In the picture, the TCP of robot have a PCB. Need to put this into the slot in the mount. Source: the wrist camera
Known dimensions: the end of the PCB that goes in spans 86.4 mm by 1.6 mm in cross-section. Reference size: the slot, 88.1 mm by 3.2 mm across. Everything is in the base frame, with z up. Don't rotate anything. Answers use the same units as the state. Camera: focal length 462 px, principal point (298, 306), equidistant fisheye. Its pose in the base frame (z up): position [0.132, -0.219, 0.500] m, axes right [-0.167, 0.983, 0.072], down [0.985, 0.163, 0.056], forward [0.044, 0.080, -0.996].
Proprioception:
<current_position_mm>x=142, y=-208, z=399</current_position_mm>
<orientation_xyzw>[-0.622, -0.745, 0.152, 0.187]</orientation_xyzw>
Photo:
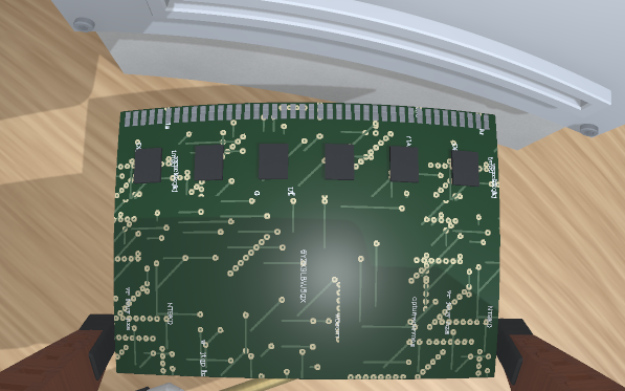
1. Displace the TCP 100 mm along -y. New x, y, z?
x=142, y=-308, z=399

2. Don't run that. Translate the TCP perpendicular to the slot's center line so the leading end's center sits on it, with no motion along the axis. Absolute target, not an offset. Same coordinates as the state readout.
x=142, y=-195, z=419
